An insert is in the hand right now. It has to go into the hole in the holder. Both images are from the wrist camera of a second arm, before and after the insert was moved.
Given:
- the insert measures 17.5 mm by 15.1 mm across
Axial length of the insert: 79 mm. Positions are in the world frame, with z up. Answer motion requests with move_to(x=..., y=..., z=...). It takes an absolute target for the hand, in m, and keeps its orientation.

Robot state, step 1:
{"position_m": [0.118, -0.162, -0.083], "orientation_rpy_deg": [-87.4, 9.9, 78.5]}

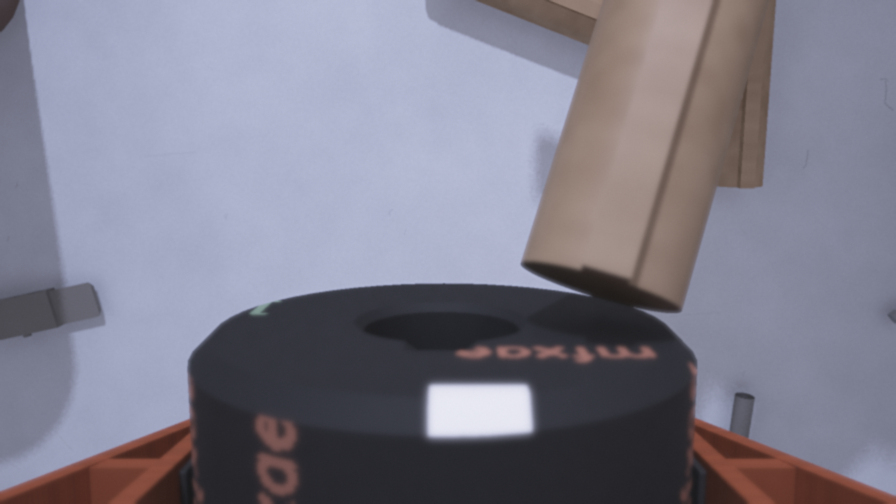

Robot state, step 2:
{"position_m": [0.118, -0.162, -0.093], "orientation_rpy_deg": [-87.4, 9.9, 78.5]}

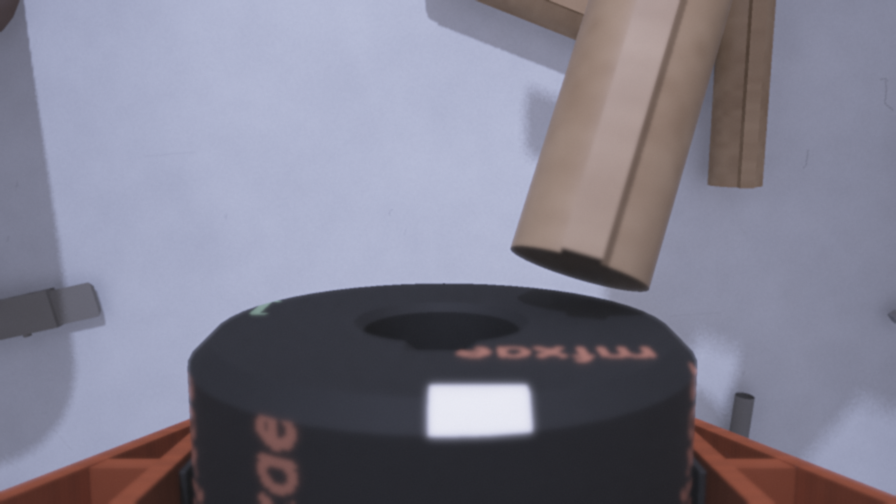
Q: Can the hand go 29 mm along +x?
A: move_to(x=0.147, y=-0.162, z=-0.093)

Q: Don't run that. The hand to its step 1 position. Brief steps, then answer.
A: Now at [0.118, -0.162, -0.093]
Move by [0.000, 0.000, 0.010]
x: 0.118 + 0.000 = 0.118
y: -0.162 + 0.000 = -0.162
z: -0.093 + 0.010 = -0.083
Answer: move_to(x=0.118, y=-0.162, z=-0.083)
